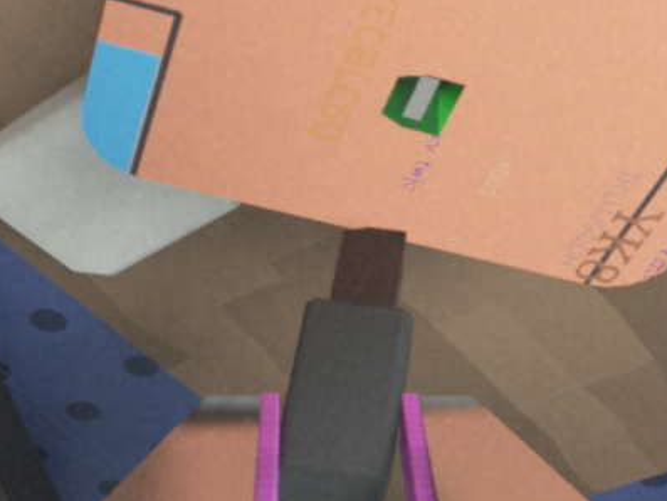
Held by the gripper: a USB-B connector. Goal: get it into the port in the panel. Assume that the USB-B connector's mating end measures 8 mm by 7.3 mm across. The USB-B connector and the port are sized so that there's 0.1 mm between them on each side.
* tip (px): [374, 249]
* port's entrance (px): [421, 103]
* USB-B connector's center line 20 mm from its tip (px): [348, 387]
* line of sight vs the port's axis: 43°
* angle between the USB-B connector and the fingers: 31°
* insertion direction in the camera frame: [0.04, -0.83, 0.55]
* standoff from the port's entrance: 10.2 mm
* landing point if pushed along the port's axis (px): [375, 184]
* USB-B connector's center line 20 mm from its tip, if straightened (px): [372, 388]
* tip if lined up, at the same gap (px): [421, 169]

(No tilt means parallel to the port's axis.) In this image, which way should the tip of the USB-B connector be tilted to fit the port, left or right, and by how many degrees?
Left, 7 degrees

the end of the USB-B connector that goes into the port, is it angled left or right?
right

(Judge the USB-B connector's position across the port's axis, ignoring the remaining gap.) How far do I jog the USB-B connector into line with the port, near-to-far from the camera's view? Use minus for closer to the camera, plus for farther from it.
-12.8 mm

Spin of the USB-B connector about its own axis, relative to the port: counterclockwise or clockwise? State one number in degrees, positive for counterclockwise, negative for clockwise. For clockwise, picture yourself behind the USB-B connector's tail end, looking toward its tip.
+17

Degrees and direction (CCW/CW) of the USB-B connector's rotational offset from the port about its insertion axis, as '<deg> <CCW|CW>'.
17 CCW
